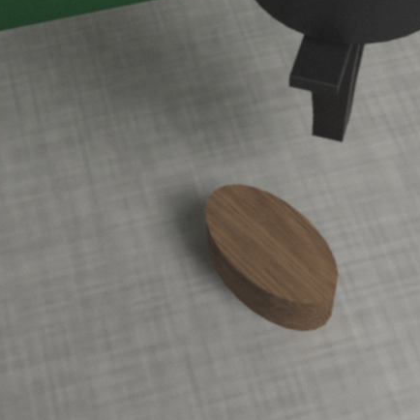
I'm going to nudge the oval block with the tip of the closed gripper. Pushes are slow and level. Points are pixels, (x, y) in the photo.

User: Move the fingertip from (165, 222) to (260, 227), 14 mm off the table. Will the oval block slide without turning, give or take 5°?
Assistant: No.
